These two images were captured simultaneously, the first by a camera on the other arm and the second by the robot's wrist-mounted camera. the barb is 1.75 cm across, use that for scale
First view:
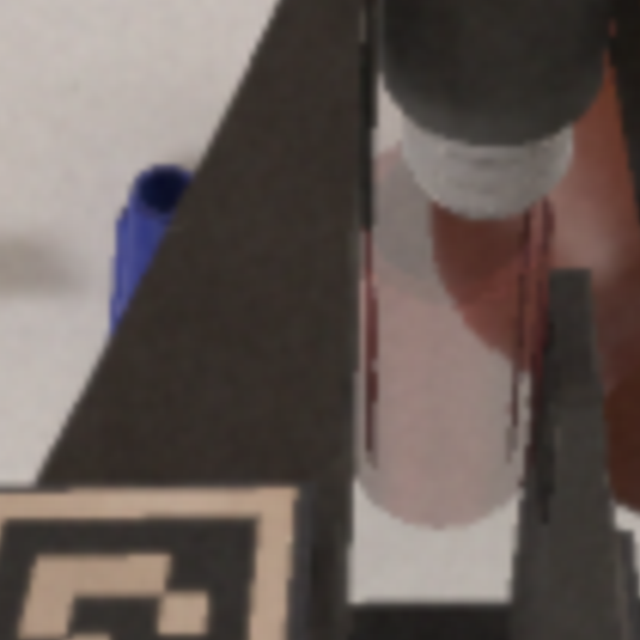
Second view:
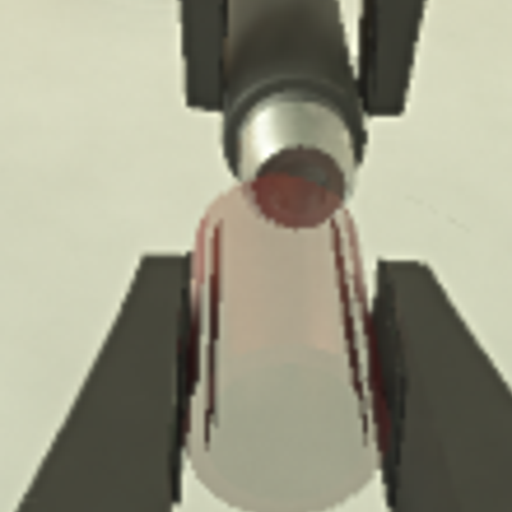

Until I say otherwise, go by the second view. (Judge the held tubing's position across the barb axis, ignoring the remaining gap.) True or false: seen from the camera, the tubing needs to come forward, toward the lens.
True

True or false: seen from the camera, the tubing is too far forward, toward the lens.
False

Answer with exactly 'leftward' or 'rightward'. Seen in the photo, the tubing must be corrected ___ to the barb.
rightward
